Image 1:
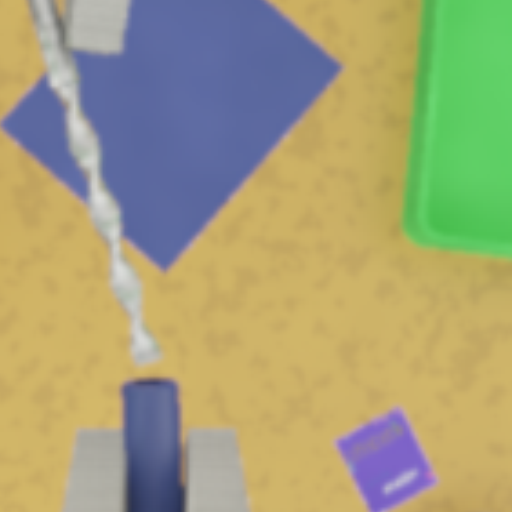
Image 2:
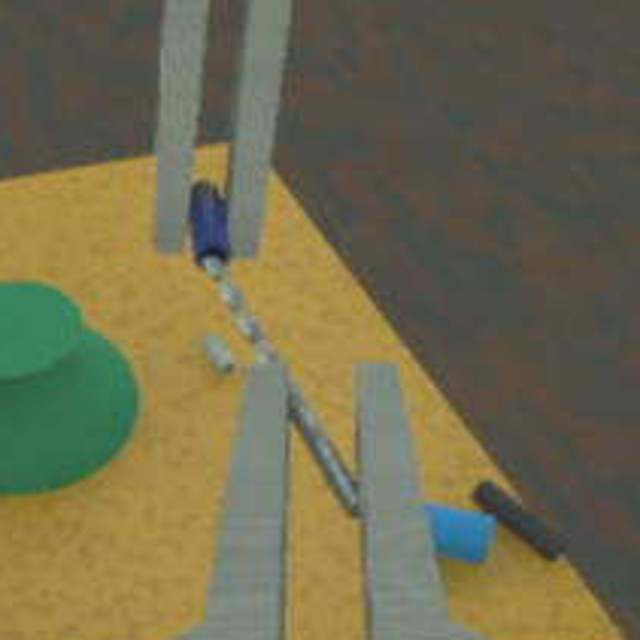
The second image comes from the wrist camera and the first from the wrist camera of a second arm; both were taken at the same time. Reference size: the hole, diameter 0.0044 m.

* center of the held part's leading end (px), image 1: [149, 362]
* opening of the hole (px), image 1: [149, 381]
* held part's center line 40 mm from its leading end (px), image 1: [51, 34]
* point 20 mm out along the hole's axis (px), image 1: [141, 210]
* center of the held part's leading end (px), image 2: [213, 262]
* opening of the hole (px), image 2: [212, 256]
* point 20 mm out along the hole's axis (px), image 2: [222, 317]
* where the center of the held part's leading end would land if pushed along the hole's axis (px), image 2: [212, 255]
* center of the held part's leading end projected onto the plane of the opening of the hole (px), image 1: [150, 381]
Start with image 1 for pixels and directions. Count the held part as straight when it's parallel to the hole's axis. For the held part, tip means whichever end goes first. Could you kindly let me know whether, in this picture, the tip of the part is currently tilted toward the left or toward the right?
The tip is tilted toward the right.
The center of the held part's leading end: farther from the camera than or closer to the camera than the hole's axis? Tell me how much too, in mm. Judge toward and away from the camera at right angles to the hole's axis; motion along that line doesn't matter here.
closer, 0.1 mm
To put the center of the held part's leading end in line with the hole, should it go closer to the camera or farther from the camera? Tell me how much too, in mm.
farther, 0.1 mm
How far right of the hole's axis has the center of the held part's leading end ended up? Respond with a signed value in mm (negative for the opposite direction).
+0.1
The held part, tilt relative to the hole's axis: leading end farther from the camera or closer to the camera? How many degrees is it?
closer, 4°
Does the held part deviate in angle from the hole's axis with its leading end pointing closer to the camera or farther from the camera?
closer
